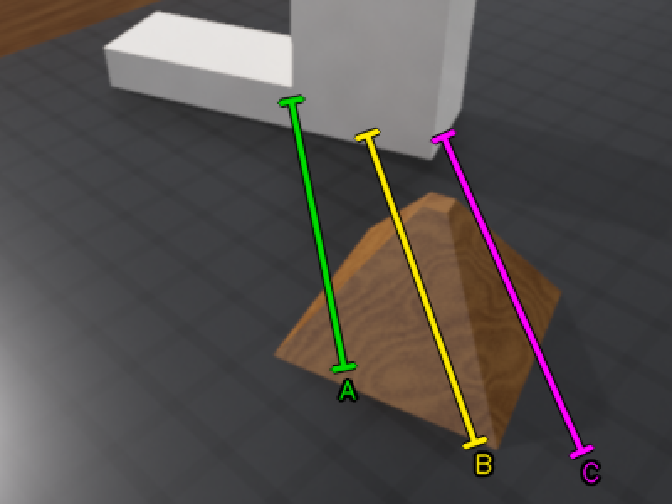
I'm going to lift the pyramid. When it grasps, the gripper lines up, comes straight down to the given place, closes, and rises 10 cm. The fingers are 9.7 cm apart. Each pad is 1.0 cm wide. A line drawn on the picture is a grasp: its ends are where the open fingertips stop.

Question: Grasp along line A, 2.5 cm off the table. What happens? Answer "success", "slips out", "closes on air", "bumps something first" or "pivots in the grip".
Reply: closes on air
